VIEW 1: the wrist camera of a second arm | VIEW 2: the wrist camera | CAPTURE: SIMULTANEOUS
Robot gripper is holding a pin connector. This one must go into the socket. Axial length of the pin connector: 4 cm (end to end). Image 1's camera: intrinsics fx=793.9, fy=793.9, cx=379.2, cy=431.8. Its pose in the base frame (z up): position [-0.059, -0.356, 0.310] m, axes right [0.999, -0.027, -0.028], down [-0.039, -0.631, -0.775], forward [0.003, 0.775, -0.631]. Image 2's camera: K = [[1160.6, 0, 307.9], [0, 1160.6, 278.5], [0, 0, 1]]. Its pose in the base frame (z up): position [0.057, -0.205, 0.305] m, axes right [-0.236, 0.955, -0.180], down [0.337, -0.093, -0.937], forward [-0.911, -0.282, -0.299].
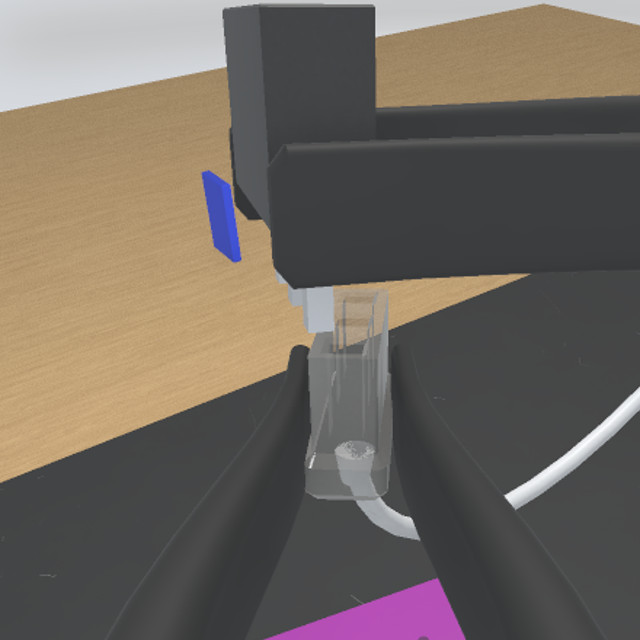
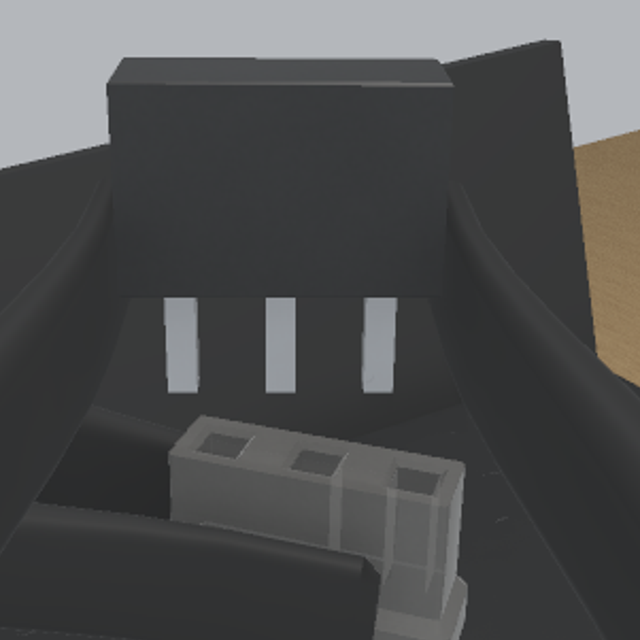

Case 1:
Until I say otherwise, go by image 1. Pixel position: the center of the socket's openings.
(352, 319)
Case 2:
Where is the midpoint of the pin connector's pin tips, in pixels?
(302, 301)
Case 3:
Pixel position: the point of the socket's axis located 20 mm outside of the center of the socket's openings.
(350, 192)
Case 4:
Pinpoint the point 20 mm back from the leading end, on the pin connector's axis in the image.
(295, 164)
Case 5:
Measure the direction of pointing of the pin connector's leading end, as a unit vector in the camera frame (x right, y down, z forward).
[0.00, 0.89, 0.46]
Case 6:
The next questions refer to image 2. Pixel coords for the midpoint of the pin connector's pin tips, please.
(280, 385)
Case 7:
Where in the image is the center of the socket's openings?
(316, 458)
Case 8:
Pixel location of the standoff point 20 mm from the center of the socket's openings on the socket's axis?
(319, 304)
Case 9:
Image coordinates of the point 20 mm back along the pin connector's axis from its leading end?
(280, 234)
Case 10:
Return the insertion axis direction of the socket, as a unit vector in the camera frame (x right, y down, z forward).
[-0.02, 0.92, 0.38]
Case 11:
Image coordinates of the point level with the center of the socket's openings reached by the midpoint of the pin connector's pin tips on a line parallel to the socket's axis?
(280, 421)
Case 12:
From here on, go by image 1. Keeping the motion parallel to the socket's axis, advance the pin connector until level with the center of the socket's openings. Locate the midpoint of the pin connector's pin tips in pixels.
(303, 333)
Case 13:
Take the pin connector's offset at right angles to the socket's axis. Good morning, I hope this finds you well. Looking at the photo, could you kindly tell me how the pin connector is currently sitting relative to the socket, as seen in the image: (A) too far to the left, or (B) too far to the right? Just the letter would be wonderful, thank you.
A
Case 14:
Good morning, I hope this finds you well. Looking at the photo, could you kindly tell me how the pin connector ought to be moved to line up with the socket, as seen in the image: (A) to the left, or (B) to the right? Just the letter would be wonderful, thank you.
B
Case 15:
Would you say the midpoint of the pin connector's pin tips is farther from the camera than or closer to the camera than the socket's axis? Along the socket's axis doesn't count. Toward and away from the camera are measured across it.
Closer
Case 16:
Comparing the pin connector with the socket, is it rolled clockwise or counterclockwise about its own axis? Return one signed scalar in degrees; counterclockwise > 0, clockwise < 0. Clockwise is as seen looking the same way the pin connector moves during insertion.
19
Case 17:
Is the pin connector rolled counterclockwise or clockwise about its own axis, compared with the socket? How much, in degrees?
19° counterclockwise
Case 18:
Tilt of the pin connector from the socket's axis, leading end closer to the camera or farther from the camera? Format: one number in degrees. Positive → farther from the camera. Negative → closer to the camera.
0
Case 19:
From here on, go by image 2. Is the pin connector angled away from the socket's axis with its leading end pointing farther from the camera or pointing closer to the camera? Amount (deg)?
0°
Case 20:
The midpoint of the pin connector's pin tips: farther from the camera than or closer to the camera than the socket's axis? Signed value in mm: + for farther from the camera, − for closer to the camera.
8.8
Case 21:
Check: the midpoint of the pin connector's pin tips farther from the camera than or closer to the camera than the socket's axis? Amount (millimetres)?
8.8 mm farther
